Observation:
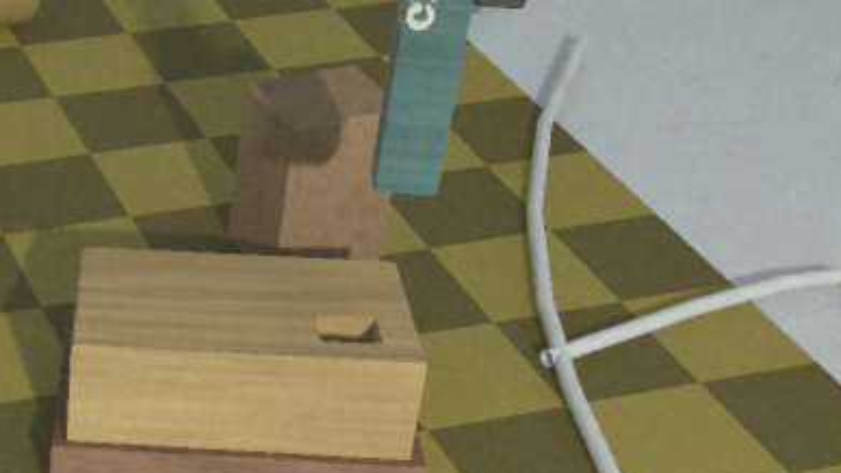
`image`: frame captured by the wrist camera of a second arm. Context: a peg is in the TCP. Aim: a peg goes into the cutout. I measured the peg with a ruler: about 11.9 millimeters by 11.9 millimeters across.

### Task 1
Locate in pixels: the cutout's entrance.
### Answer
(348, 329)

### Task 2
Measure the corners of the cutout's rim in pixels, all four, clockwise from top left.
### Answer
(315, 315), (376, 318), (383, 344), (320, 341)

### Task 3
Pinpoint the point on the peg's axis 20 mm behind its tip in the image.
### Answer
(421, 77)

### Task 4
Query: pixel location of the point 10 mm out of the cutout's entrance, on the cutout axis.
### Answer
(355, 283)

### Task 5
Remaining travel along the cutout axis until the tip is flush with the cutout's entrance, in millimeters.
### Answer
31.8 mm

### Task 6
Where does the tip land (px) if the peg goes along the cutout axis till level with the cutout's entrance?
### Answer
(378, 334)

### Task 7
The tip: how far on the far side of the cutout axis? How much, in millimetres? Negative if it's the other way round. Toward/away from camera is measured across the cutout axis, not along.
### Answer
-0.6

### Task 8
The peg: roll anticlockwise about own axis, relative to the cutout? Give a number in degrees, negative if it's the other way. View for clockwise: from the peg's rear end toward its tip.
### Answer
-4

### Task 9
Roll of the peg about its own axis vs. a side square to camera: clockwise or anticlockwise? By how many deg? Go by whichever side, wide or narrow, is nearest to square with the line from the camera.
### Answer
6 degrees anticlockwise
